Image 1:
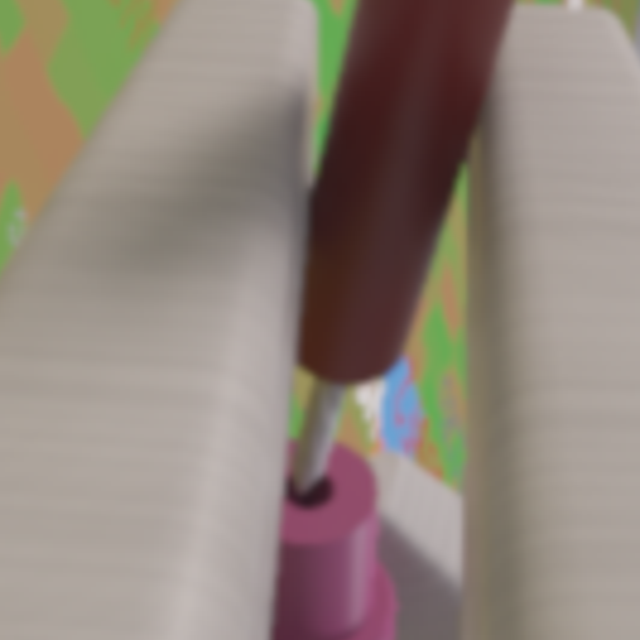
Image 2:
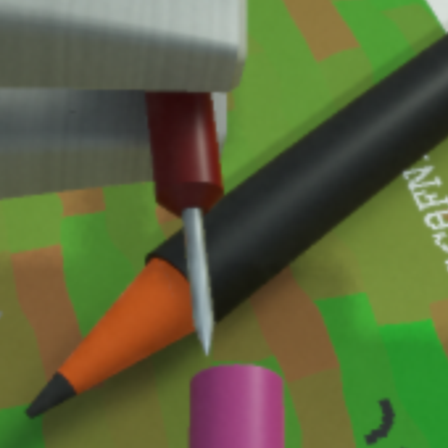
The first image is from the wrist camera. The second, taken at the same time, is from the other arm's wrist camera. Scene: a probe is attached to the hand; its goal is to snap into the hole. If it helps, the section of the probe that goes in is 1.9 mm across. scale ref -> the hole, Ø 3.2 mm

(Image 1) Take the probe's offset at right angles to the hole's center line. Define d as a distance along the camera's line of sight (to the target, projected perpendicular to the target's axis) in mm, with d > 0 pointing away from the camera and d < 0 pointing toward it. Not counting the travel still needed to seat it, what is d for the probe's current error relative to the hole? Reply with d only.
-3
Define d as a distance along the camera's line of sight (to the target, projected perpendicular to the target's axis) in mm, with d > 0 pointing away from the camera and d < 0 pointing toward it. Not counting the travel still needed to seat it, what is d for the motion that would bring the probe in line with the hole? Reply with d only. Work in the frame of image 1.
3
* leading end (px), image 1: [299, 492]
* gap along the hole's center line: 3 mm
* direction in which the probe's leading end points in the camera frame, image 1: [-0.16, 0.69, 0.71]
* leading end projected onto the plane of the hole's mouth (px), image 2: [206, 383]
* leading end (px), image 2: [207, 354]
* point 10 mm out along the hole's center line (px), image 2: [237, 286]
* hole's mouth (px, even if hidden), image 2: [236, 383]
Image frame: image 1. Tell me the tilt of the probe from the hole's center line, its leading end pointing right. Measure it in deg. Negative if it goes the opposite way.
-7.7
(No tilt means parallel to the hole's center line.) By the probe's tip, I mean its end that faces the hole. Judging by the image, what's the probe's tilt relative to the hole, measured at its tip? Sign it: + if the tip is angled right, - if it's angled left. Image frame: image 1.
-7.7°
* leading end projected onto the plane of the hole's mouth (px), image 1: [299, 523]
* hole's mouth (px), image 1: [308, 489]
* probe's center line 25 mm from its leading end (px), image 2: [180, 114]
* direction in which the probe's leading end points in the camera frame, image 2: [0.11, 0.98, -0.14]
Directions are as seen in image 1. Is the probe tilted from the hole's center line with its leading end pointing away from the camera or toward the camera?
away
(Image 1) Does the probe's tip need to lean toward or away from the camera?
It needs to lean toward the camera.
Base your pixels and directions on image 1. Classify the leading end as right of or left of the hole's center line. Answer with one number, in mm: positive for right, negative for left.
0
